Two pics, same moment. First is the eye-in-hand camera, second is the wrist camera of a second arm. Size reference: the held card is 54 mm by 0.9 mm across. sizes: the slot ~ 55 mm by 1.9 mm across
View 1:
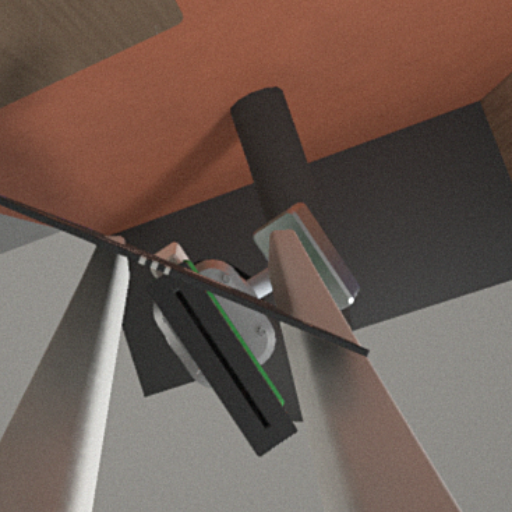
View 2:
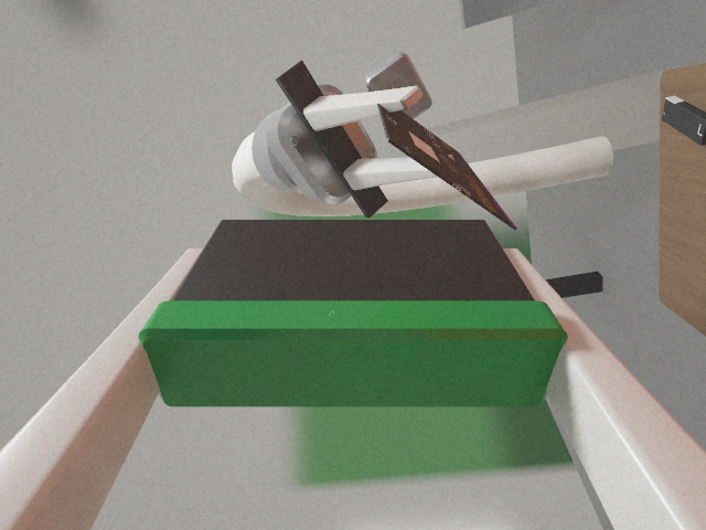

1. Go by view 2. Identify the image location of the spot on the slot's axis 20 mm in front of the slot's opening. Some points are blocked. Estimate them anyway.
(352,215)
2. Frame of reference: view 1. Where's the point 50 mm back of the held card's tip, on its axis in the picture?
(170,266)
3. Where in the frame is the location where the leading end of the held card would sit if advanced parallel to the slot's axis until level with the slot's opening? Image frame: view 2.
(479,227)
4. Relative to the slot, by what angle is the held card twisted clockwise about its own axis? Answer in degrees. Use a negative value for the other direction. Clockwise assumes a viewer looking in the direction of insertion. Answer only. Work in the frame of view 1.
-34
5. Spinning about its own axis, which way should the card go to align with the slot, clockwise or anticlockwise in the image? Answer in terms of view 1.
It should go clockwise.
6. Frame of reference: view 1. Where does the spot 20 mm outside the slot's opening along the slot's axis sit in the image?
(224,370)
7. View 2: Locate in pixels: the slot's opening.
(352,246)
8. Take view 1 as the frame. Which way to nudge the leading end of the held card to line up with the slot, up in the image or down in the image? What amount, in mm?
Down, 30.9 mm
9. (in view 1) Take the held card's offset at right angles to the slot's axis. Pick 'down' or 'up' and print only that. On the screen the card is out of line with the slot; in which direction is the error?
up
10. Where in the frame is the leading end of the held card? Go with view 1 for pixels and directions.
(179,267)
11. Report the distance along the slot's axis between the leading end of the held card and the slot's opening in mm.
27.5 mm
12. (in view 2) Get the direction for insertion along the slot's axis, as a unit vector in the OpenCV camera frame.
[0.00, 0.53, -0.85]
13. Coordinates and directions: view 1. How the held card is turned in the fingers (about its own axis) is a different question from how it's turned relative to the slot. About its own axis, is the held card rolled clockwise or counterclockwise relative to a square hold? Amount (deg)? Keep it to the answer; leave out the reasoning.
Clockwise, 25°
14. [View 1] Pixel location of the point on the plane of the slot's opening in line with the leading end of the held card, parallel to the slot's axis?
(182,267)
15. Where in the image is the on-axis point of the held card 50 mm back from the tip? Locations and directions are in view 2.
(430,144)
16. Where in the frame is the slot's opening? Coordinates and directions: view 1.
(221,359)
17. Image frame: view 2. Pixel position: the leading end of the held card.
(456,187)
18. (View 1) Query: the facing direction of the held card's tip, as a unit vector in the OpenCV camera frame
[0.00, 0.01, 1.00]
